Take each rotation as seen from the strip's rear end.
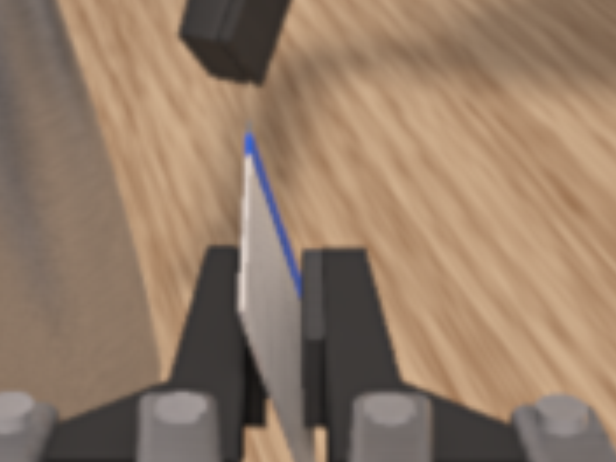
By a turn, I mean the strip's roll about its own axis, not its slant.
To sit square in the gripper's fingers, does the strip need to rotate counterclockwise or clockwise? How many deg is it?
Clockwise, 16.9°
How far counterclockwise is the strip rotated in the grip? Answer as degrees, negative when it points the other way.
16.9
